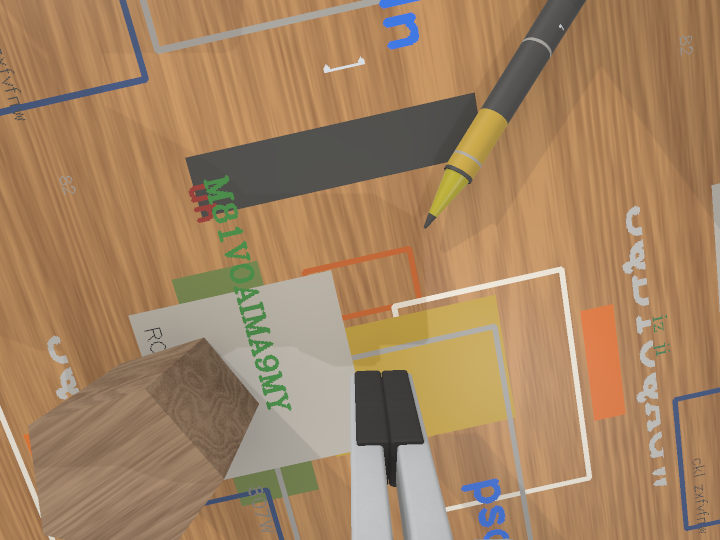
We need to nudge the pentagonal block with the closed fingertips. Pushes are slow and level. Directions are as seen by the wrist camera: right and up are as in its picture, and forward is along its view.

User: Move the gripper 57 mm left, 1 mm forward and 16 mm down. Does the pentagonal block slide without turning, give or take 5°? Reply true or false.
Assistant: false

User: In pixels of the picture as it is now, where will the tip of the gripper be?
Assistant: [213, 435]

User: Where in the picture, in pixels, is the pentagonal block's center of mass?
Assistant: [158, 436]

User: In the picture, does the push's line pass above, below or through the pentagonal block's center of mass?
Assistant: Below it

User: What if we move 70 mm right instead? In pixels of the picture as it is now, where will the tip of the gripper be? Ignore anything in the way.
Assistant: [589, 390]
